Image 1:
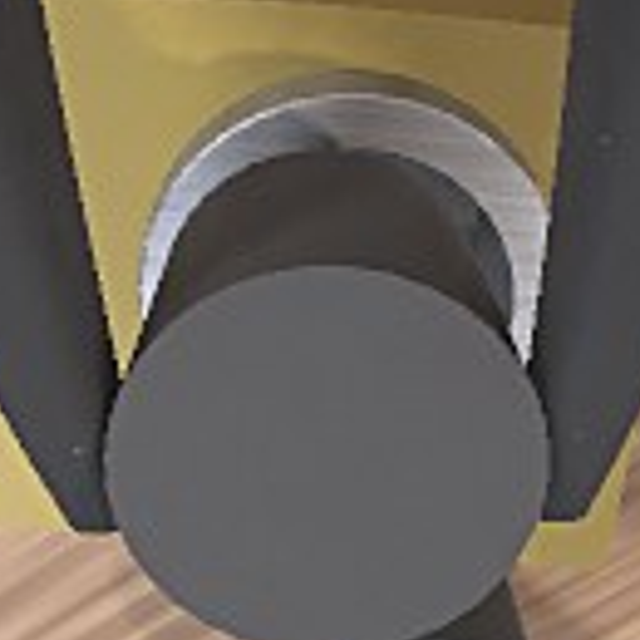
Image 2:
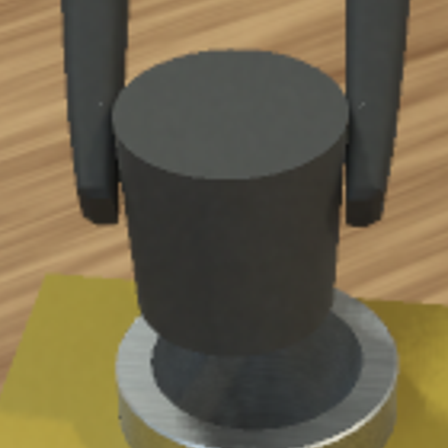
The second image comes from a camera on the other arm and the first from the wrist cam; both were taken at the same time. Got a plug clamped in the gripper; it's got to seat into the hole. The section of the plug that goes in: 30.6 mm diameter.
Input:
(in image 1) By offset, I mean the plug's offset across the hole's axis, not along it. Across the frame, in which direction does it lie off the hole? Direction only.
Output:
left
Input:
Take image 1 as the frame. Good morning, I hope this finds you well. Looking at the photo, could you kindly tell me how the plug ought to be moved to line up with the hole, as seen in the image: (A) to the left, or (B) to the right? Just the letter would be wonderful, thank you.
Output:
B
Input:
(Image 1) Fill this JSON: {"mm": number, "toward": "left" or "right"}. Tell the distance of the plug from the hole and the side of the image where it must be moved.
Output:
{"mm": 2.9, "toward": "right"}
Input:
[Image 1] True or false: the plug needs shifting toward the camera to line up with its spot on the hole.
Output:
False
